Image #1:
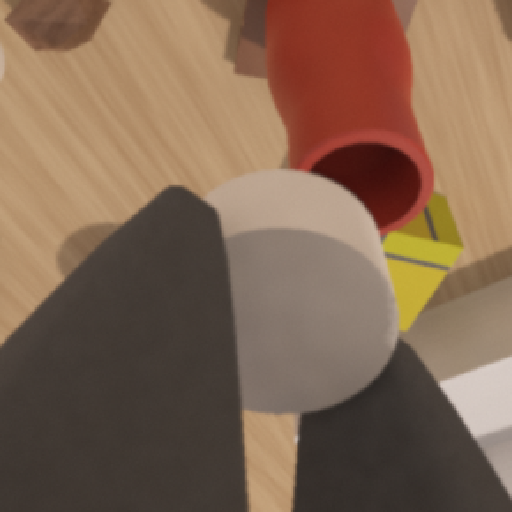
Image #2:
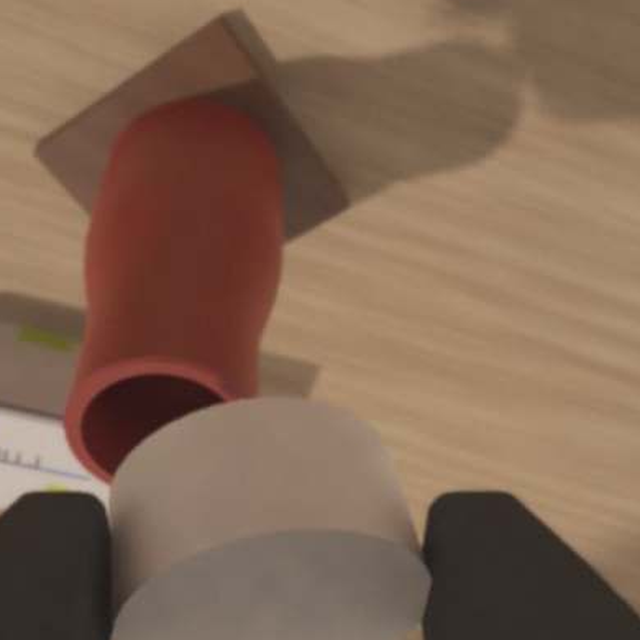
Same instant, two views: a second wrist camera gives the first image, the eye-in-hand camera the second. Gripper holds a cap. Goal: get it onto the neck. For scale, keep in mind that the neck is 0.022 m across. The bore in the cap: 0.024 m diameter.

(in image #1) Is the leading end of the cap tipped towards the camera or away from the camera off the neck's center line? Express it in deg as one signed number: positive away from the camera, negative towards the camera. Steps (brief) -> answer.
Leading end at (279, 258)
10 mm back along its center line: (279, 309)
If it were straight, that would be at (280, 321)
The difference has a component of 10.9 px towards the camera
At about 5.58 px/mm, that's 10.9 / 5.58 = 2.0 mm
Its back end leans asin(2.0 / 10) = 12° that way, so its leading end points away from the camera
Answer: 12
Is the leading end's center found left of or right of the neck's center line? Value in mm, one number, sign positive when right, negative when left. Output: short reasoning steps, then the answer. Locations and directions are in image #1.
Leading end at (279, 258), neck at (362, 189)
Gap along the axis ≈ 15.8 mm
Pushed straight on, it lands at (276, 181)
Its miss has a component of 83.6 px left
Scale that way ≈ 6.63 px/mm
Offset = 83.6 / 6.63 = 12.6 mm
Answer: -12.6
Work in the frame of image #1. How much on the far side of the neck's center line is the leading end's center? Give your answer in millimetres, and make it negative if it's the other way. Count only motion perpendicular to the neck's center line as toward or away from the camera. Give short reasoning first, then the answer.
Image #1: leading end at (279, 258), neck at (362, 189)
Image #2: leading end at (252, 491), neck at (161, 435)
Let g be the gap along the axis, d the offset away from image #1's camera, and s the offset to the right in image #1
s ≈ -12.6 mm
In image #1 it looks 6.9 mm out along the axis: 0.66 g + 0.75 d + 0.07 s = 6.9
In image #2 it looks 4.1 mm out along the axis: 0.69 g - 0.34 d + 0.63 s = 4.1
Solving: g = 15.7 mm, d = -3.5 mm
Answer: -3.5
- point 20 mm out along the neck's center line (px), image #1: (382, 292)
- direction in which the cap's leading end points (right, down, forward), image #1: [0.02, -0.42, 0.91]
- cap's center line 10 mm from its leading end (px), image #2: (269, 587)
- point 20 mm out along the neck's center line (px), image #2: (142, 582)
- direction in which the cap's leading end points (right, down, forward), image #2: [-0.15, -0.68, 0.72]
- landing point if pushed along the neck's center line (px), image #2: (253, 381)
